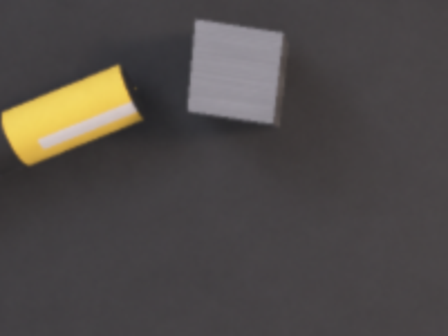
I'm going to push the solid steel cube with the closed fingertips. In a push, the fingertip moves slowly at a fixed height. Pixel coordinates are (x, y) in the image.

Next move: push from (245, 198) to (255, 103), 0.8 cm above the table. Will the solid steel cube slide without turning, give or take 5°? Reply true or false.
false
